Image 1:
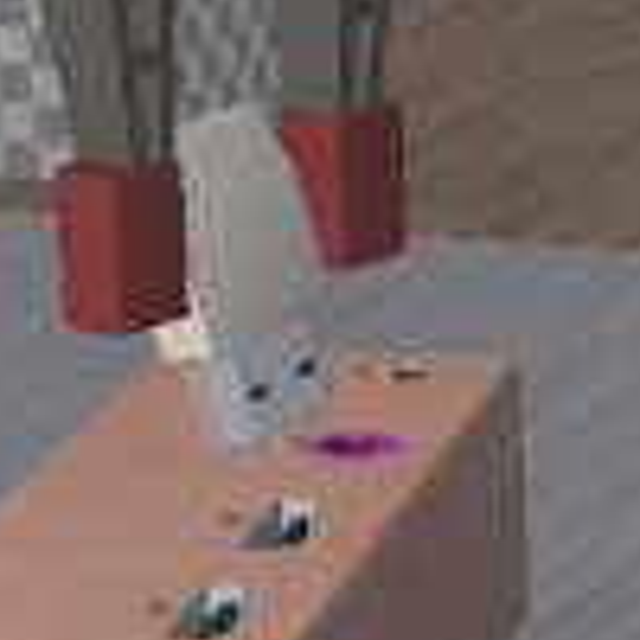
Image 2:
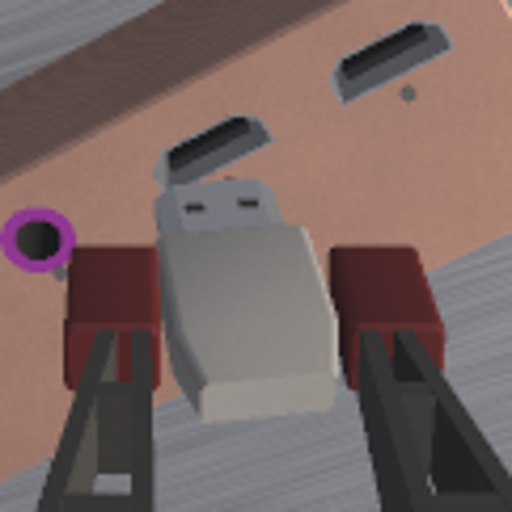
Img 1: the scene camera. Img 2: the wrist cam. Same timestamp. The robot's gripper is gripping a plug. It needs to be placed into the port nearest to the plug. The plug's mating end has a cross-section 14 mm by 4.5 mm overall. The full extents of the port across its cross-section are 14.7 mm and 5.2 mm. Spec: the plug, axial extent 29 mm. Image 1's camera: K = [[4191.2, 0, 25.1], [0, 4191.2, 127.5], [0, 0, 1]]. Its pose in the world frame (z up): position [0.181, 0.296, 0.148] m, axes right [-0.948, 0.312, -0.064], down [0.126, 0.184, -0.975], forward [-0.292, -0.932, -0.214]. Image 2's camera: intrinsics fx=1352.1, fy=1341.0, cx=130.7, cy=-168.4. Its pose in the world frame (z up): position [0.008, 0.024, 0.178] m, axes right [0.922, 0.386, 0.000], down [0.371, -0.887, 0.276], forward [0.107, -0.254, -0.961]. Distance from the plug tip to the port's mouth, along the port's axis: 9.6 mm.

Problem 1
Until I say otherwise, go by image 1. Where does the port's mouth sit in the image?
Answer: [287, 524]

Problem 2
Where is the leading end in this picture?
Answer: [279, 424]

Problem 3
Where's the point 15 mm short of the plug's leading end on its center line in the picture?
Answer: [231, 271]

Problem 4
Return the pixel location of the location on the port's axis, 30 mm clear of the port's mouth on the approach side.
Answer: [270, 209]

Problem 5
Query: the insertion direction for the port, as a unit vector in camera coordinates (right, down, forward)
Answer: [0.06, 0.97, 0.21]

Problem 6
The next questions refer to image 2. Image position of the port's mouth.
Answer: [209, 151]

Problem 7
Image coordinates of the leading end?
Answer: [213, 194]

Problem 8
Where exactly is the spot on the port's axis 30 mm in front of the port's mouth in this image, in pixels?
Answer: [225, 297]

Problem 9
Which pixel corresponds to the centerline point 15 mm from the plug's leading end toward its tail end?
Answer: [240, 291]

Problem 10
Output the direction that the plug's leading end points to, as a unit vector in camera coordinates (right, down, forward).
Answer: [-0.14, -0.47, 0.87]

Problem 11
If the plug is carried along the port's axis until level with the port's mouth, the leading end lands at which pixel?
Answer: [209, 153]

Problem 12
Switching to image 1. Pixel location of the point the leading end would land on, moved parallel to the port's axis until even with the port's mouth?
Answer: [285, 524]

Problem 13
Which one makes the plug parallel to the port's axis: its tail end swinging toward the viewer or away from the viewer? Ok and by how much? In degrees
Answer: 3 degrees toward

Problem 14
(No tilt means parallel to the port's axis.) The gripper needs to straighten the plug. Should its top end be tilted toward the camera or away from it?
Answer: toward

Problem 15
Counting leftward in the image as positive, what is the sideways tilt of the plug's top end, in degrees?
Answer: 14°

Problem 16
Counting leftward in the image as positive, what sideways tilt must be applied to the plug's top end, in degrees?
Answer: -14°

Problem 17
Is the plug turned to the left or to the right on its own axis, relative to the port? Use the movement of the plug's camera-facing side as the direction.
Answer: Left

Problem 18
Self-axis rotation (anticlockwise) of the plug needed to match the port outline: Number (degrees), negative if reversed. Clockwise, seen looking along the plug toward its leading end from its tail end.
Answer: +31
